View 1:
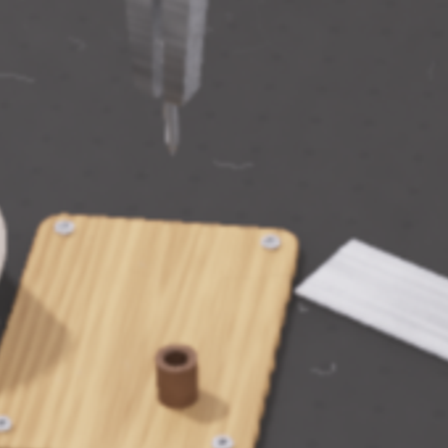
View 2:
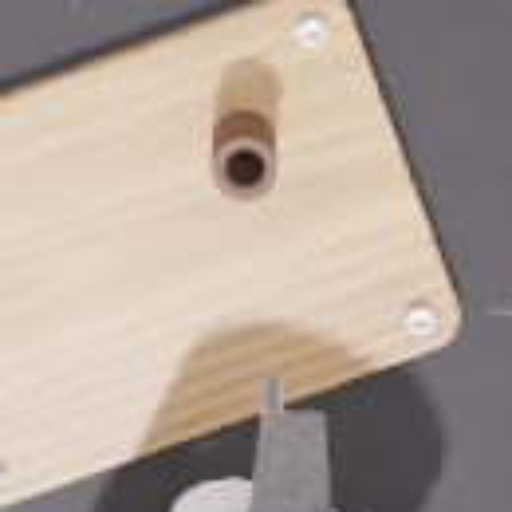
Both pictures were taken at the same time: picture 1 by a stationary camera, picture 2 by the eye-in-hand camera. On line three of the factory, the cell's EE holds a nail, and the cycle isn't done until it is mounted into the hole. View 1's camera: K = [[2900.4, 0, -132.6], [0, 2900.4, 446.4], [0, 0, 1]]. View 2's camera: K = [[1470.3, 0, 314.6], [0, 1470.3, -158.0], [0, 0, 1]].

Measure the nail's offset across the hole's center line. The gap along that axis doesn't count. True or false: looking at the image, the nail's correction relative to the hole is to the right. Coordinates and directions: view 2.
False
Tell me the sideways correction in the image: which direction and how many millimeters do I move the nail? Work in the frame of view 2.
Left, 1.4 mm
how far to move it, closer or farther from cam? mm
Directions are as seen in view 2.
farther, 2.0 mm
